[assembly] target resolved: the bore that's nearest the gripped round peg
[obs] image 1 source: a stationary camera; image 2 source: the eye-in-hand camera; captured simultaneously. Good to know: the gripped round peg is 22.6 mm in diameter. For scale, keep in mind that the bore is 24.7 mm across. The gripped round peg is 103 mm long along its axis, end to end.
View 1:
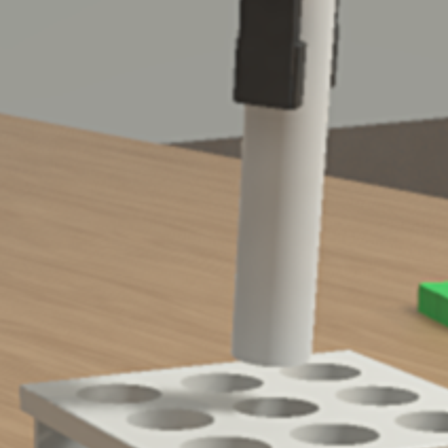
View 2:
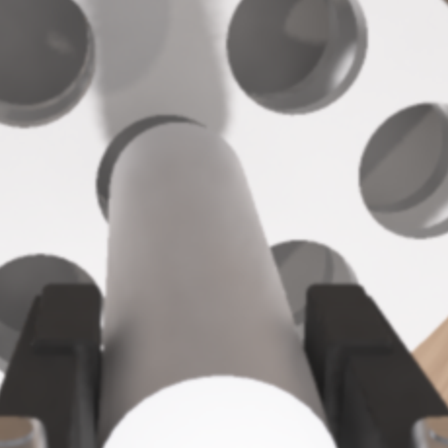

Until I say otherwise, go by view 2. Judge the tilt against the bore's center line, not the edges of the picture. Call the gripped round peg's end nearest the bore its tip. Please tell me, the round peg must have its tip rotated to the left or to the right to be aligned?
To the left.

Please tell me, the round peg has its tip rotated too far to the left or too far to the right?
Too far to the right.

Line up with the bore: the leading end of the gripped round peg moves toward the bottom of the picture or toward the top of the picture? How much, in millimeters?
down, 2.0 mm

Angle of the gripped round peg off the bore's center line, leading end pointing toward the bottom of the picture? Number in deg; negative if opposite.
-4

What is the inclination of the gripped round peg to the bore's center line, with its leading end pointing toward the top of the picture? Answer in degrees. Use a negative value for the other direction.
4

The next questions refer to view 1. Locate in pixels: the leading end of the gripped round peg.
[270, 354]

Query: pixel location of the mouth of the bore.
[276, 407]

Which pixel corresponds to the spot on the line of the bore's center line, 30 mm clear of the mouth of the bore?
[277, 302]

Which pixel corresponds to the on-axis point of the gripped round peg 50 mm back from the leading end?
[281, 180]

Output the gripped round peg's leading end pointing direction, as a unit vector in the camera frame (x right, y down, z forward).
[-0.06, 0.94, 0.35]

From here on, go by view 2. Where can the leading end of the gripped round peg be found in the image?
[178, 190]

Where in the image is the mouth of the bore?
[165, 185]

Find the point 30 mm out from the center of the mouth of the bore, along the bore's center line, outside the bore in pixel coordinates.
[185, 222]

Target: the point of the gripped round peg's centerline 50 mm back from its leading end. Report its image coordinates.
[192, 292]

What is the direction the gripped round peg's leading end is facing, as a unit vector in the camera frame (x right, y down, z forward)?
[0.00, -0.40, 0.92]

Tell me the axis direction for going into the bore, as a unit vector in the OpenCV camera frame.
[-0.08, -0.33, 0.94]

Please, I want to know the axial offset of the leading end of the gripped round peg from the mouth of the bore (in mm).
14.8 mm

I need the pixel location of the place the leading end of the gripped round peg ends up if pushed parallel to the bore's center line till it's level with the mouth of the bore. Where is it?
[168, 173]

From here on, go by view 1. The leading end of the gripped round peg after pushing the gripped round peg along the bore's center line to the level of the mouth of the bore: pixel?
[270, 406]

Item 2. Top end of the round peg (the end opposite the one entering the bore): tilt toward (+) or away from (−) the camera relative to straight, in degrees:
5°
